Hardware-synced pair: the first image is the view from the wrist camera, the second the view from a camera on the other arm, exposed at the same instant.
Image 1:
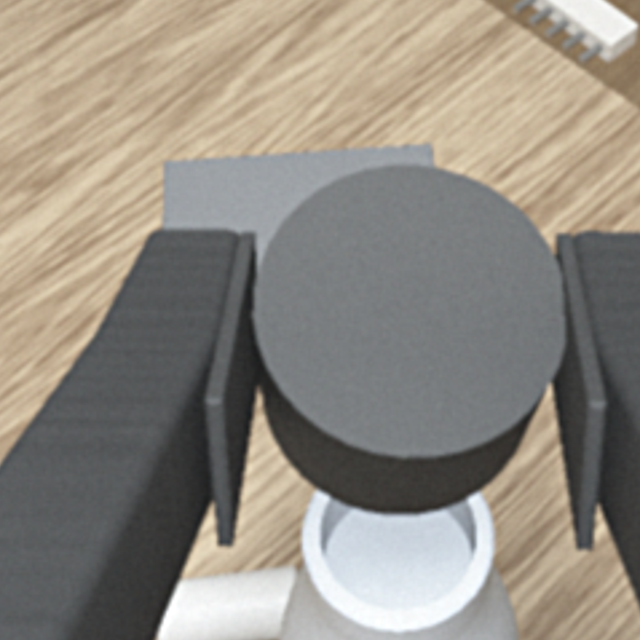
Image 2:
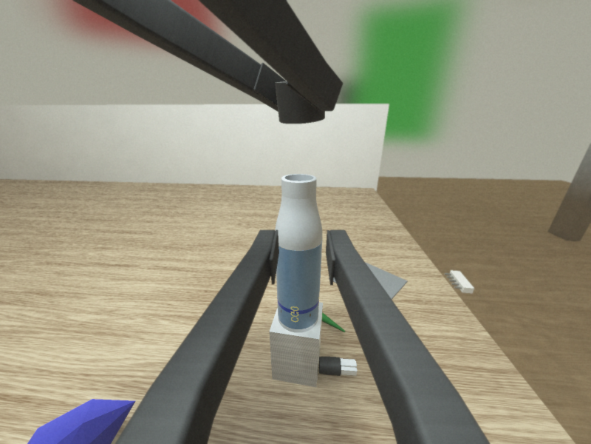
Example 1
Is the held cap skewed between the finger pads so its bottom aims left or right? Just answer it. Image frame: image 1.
Left
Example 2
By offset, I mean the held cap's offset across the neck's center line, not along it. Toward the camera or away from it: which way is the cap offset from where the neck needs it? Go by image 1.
Away
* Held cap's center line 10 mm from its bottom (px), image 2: (301, 102)
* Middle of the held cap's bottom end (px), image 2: (302, 119)
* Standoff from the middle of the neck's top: 36.9 mm
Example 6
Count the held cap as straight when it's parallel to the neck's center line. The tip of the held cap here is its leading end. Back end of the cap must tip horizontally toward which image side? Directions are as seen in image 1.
Left
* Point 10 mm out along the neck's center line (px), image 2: (299, 162)
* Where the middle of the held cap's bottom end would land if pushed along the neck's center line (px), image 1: (398, 517)
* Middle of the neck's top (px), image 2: (299, 177)
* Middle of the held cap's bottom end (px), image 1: (397, 380)
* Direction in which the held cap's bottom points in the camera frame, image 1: [-0.04, 0.46, 0.89]
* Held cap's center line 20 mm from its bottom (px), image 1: (410, 308)
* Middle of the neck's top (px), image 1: (398, 532)
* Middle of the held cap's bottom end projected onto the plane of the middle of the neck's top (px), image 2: (301, 177)
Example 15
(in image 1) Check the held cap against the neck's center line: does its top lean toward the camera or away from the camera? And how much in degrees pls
Toward, 9°
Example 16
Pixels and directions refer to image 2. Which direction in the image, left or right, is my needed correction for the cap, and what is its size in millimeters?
Left, 1.6 mm
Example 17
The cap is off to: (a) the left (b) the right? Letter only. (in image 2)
b
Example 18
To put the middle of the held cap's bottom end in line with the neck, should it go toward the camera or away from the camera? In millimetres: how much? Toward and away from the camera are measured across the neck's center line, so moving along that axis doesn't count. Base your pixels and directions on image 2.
Toward, 1.4 mm
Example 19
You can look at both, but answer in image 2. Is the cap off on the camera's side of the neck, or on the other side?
the other side
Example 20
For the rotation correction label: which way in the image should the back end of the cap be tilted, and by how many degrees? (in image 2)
Right, 4°
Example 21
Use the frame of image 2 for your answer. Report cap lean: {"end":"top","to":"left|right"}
{"end":"top","to":"left"}
